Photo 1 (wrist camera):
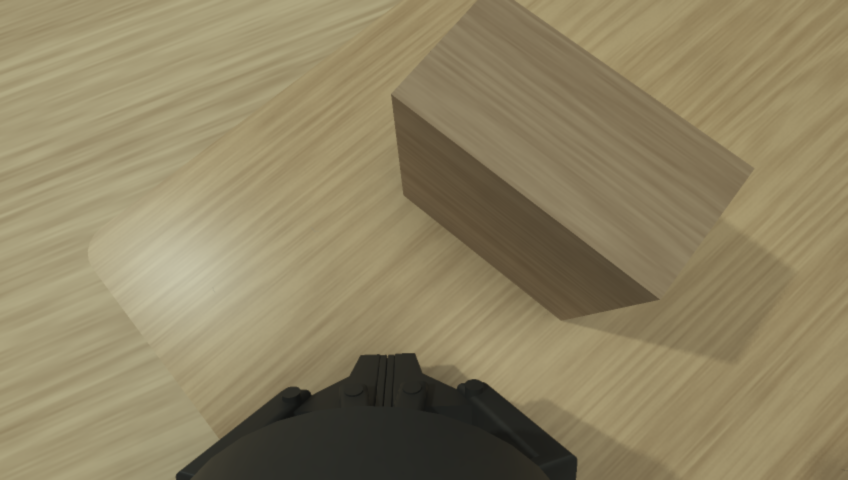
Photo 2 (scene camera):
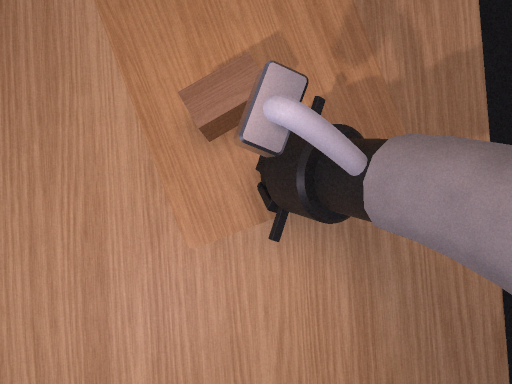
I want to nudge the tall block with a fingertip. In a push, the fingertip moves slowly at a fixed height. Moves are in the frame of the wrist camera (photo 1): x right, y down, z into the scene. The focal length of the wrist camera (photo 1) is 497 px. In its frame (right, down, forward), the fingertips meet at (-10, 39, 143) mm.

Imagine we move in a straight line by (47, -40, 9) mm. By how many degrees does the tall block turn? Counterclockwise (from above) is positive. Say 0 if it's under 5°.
38

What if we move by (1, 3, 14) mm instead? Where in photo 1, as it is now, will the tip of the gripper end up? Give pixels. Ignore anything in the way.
(393, 373)
